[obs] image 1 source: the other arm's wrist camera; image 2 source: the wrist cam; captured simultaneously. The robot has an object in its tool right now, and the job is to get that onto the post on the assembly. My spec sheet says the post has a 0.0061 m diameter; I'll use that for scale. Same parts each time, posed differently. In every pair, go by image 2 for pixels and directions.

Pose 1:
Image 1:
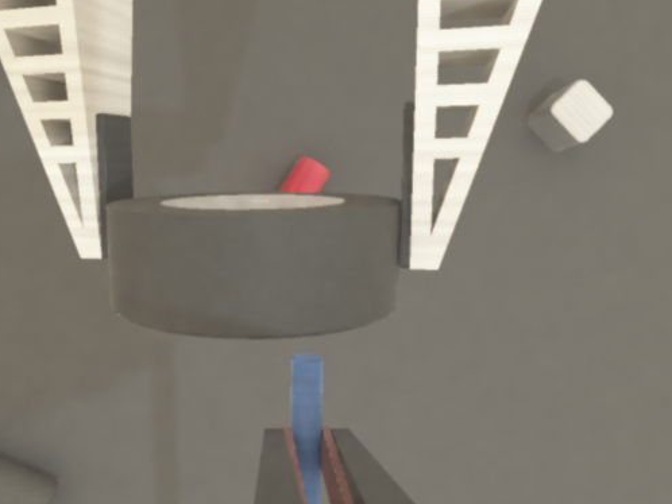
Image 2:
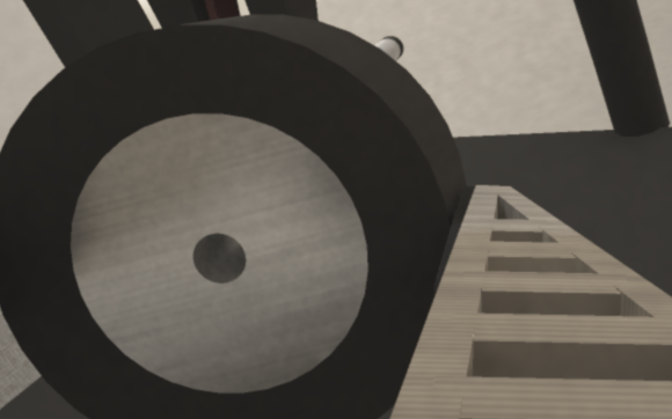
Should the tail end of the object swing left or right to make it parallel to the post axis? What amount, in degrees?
0°
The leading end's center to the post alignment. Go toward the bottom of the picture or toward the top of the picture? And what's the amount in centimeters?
0.06 cm down
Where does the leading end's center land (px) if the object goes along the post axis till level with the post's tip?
[305, 174]

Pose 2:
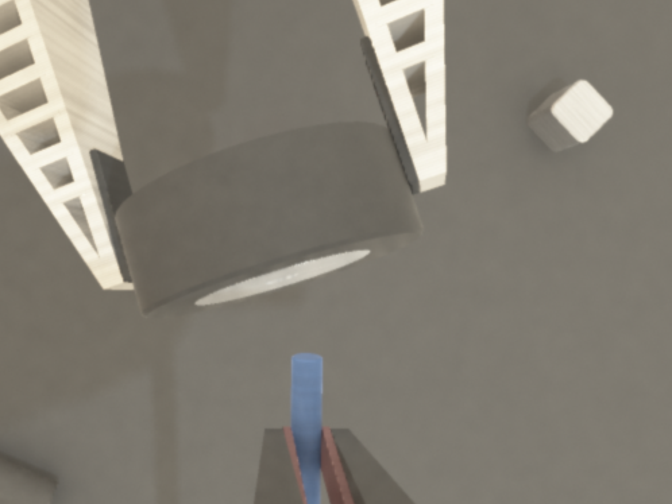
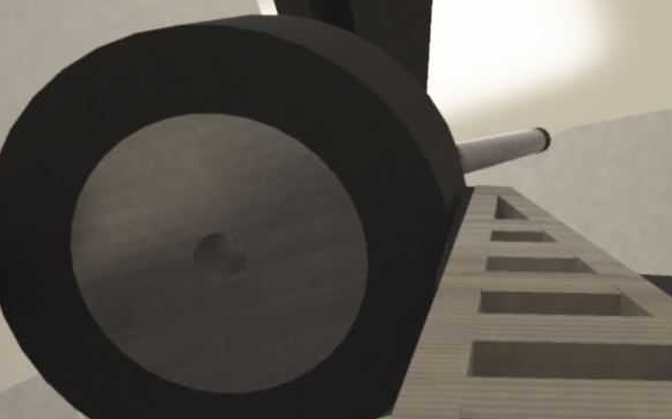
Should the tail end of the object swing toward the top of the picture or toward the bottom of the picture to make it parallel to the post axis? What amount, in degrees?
15° up
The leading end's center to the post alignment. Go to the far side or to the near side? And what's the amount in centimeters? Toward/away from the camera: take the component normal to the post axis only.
0.52 cm to the far side
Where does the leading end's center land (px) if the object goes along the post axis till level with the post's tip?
[342, 186]

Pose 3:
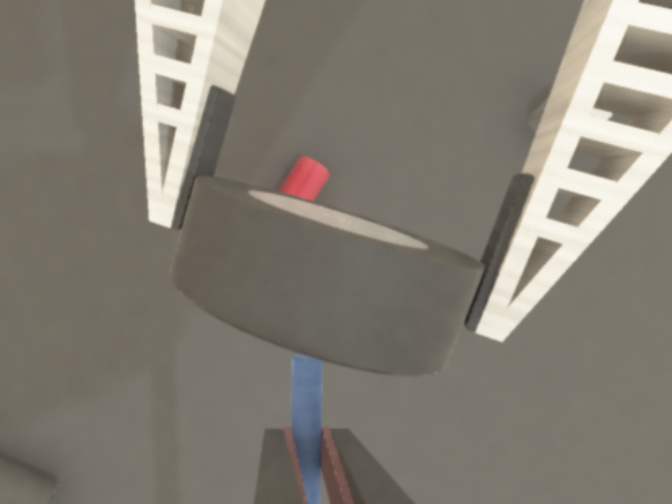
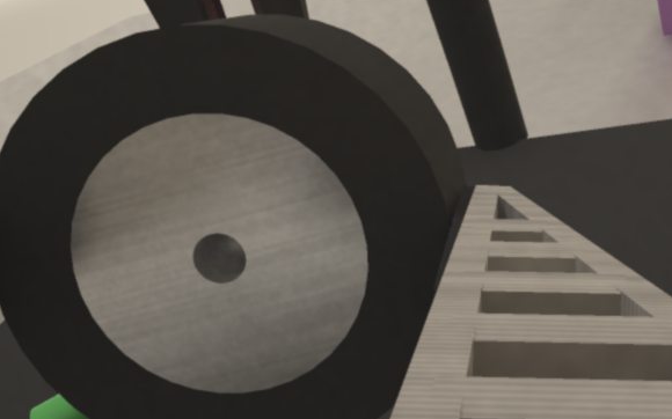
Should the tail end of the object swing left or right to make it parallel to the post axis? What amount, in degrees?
17° right
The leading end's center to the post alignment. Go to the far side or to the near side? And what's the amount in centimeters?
0.08 cm to the near side
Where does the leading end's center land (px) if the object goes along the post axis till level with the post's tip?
[284, 182]
